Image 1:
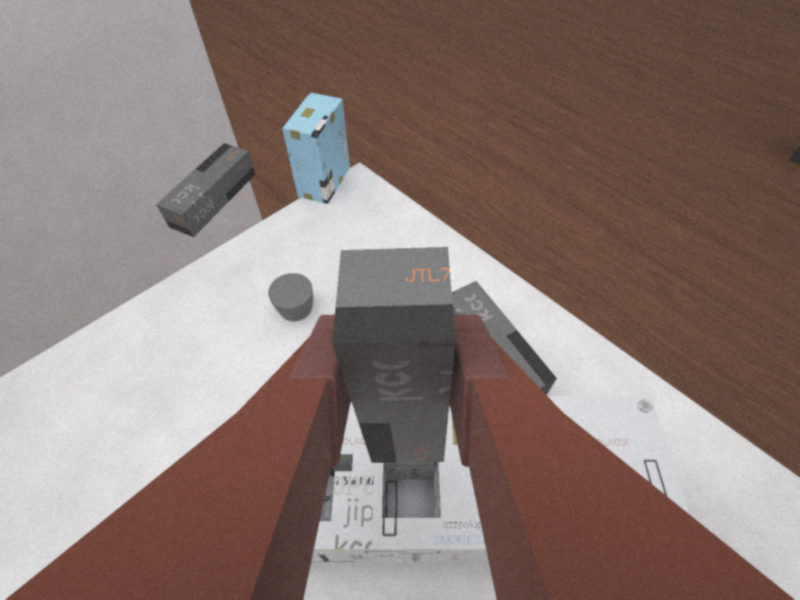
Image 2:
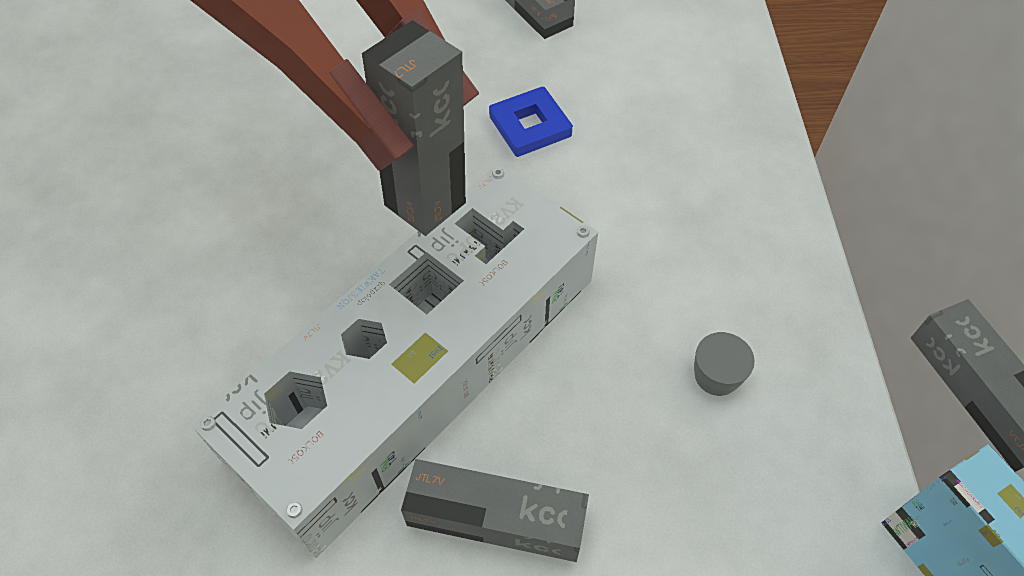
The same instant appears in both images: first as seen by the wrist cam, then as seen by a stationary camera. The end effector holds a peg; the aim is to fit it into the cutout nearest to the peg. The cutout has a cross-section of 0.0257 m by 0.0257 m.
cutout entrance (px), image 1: (411, 486)
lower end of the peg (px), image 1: (407, 427)
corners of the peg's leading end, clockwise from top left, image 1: (373, 395), (440, 394), (444, 462), (371, 463)
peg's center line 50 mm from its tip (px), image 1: (400, 358)
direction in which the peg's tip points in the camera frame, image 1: [0.05, 0.57, 0.82]
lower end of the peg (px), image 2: (425, 204)
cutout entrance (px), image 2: (426, 282)
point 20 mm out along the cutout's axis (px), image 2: (422, 259)
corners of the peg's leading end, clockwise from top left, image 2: (384, 205), (425, 173), (465, 203), (425, 236)
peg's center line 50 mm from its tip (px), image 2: (417, 116)
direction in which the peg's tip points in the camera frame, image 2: [-0.03, 0.56, 0.83]
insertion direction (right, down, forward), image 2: [0.00, 0.54, 0.84]
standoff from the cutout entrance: 62.3 mm
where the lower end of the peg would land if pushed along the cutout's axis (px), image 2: (437, 284)
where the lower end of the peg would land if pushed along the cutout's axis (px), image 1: (405, 476)
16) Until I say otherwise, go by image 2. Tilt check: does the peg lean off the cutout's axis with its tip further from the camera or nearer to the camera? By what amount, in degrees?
nearer, 2°
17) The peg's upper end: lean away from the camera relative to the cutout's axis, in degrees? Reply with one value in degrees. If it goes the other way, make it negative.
2
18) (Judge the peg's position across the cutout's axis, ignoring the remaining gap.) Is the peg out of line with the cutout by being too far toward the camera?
Yes
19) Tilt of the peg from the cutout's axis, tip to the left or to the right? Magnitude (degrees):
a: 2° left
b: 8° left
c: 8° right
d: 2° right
a
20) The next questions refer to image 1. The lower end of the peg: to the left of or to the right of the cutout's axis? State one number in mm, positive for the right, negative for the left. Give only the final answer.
-2.4
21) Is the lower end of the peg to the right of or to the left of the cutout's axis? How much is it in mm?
left, 2.4 mm
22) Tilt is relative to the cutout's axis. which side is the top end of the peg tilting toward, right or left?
left
